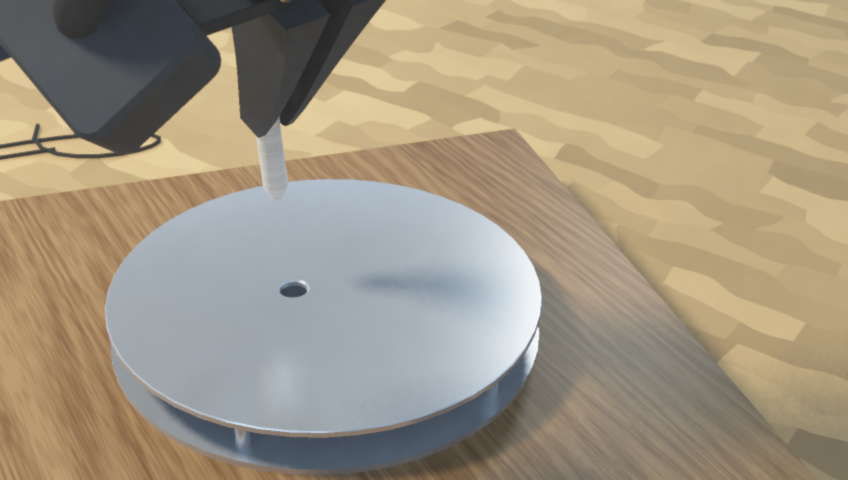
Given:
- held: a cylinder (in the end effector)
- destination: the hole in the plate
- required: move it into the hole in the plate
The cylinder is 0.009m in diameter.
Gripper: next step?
Tilt the cylinder's back end 4.1 deg to the right and 5.7 deg nearer to the camera, pivoting on its tip. Shift the cylinder 4.2 mm to the right and 6.0 mm nearer to the camera. Then guide it straight in.
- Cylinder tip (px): (277, 198)
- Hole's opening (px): (293, 288)
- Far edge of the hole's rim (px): (293, 280)
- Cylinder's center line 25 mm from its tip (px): (268, 135)
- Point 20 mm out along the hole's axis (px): (291, 243)
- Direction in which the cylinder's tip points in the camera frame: [0.06, 0.88, 0.46]
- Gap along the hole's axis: 36.0 mm
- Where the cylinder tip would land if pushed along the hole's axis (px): (281, 280)
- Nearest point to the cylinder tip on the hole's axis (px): (289, 206)
